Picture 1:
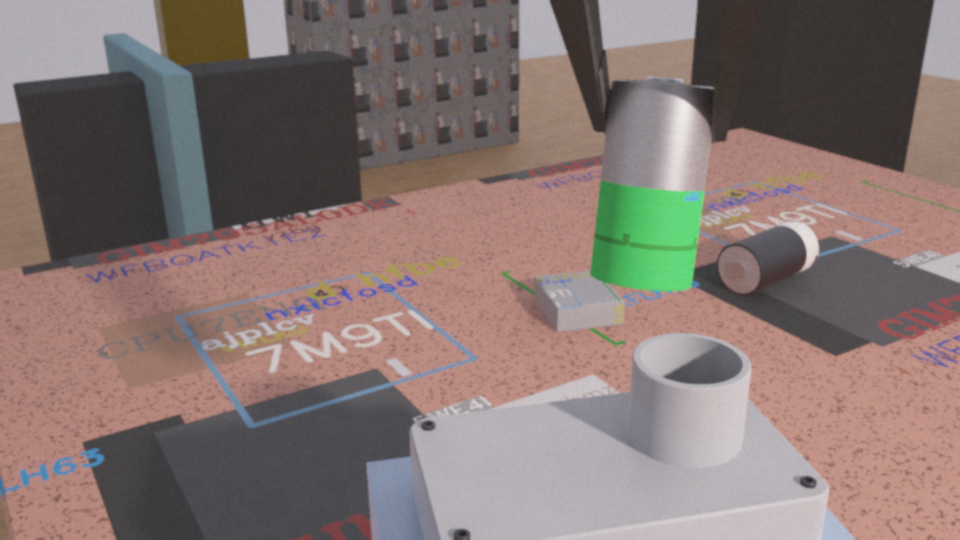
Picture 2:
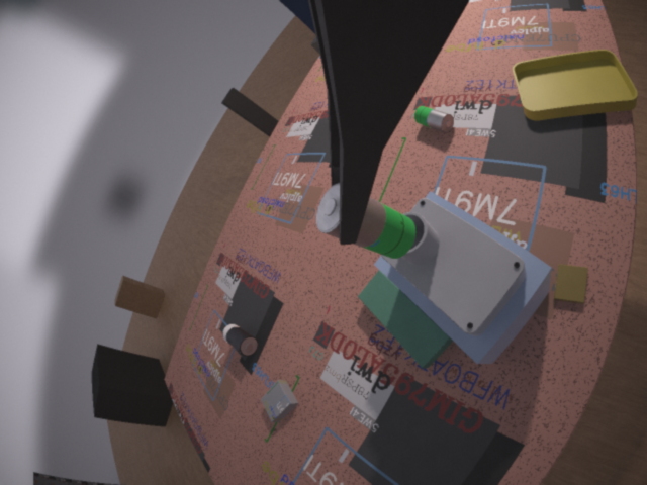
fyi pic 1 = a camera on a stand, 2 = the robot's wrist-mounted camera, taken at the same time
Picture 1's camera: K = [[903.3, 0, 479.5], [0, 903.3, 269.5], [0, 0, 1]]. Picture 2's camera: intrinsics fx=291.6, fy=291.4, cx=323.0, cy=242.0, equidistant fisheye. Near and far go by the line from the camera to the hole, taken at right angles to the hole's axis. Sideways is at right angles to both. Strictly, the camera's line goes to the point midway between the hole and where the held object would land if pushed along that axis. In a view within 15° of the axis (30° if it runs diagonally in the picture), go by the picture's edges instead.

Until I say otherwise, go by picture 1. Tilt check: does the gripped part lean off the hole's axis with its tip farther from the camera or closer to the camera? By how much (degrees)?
13 degrees closer
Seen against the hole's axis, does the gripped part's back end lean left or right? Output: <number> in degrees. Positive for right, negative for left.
+3
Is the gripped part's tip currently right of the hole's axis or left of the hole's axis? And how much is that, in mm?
14.6 mm left
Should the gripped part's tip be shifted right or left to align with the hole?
Right
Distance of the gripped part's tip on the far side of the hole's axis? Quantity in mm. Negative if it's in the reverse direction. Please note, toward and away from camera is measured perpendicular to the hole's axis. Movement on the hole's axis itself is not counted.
0.0
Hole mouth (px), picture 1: (691, 359)
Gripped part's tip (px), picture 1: (640, 280)
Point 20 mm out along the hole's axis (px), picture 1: (697, 290)
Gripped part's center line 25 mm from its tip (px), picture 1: (651, 184)
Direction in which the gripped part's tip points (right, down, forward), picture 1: [-0.09, 0.98, 0.20]
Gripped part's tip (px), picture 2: (398, 237)
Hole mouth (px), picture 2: (406, 232)
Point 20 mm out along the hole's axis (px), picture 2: (392, 219)
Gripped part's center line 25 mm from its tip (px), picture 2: (368, 223)
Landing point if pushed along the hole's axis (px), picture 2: (413, 249)
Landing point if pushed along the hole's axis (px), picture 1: (635, 353)
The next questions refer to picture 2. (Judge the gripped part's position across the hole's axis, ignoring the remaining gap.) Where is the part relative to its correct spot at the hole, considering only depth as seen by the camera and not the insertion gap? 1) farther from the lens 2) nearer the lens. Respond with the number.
2
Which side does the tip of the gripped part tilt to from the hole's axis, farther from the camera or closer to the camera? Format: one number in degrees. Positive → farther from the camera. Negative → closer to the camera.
-8
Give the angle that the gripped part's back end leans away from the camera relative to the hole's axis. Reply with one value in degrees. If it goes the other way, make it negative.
+8
